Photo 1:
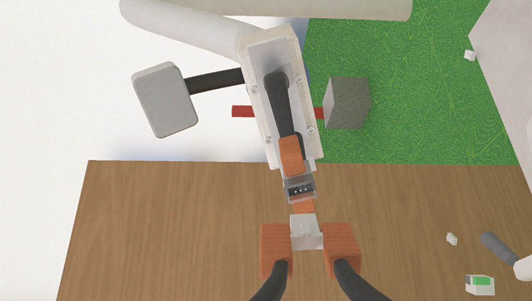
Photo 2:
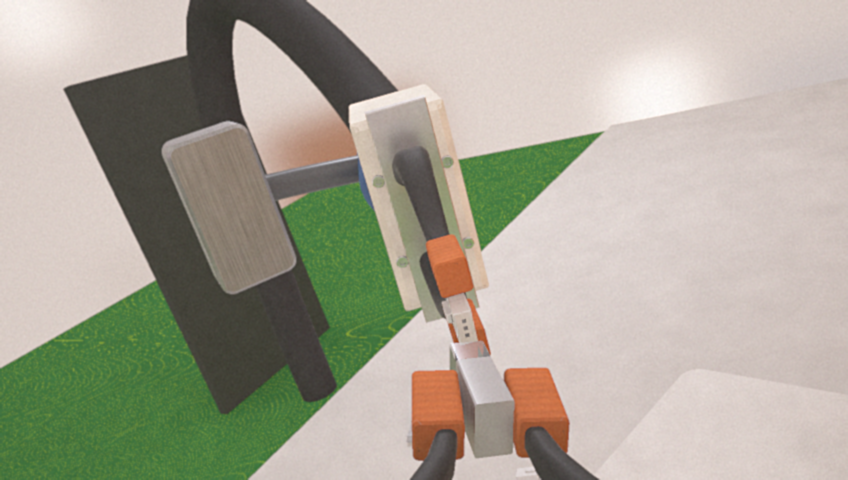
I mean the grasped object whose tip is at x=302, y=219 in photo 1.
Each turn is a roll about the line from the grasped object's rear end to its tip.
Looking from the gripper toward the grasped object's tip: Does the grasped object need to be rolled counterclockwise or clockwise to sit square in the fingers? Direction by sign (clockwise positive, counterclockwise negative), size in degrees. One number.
2

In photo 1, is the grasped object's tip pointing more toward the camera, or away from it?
Away
